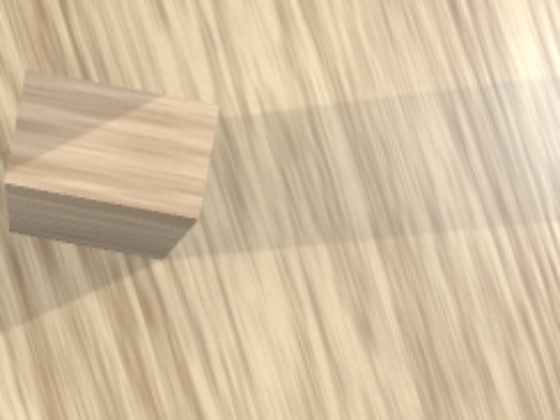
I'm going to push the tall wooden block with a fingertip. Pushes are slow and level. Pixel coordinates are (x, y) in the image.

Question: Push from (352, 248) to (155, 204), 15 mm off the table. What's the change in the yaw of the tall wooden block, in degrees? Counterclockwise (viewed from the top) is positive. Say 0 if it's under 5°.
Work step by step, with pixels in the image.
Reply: In the image, it goes mostly left.
The center of mass is at (102, 176). Projected to the push's height, it's at (97, 191).
The push's line passes through the center of mass.
Pushing left, through the center of mass, slides it with almost no turn.
Answer: 0
